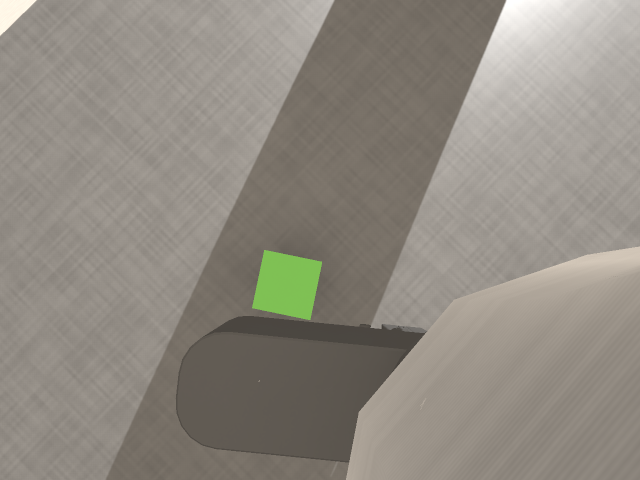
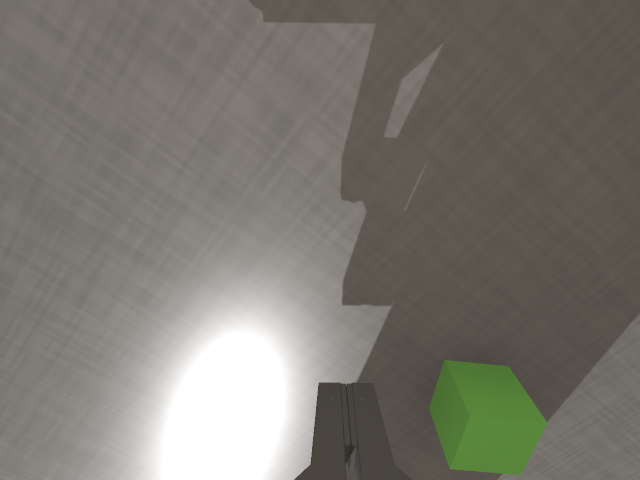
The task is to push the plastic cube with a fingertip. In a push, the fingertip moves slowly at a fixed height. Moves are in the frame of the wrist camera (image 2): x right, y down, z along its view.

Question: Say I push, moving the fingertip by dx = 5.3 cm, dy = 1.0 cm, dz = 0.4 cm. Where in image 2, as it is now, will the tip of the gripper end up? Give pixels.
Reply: (486, 417)

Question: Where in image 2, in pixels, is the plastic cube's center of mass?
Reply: (480, 414)

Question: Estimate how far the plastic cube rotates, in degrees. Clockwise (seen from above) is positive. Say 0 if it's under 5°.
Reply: 32
